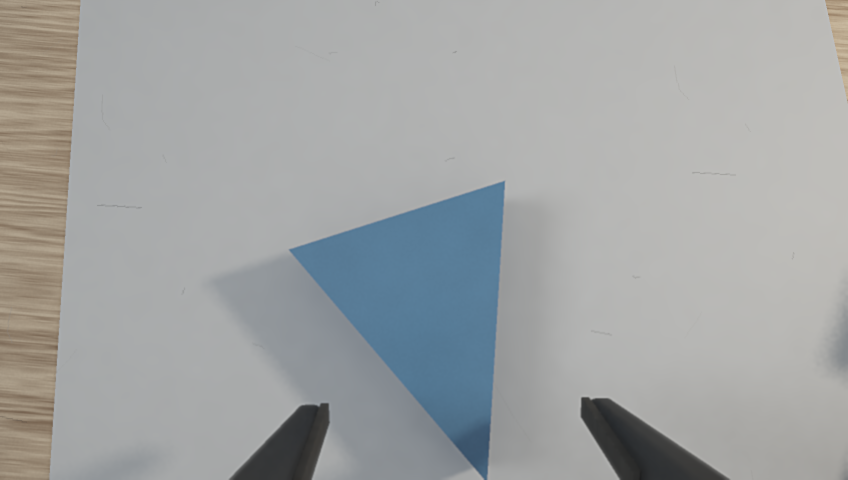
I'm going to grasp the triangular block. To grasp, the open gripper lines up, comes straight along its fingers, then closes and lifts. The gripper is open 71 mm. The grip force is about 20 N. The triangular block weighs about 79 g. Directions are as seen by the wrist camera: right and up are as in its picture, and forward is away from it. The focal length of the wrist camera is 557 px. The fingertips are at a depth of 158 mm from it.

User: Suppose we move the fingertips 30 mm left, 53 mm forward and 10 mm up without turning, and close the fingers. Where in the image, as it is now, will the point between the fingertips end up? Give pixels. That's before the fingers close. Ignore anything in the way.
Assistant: (369, 339)

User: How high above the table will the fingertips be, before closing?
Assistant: -6 mm

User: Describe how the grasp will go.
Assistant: A finger hits the triangular block on the way in.

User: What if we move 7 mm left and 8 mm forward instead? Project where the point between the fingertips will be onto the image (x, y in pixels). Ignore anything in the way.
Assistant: (431, 401)

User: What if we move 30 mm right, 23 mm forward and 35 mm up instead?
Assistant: (543, 281)
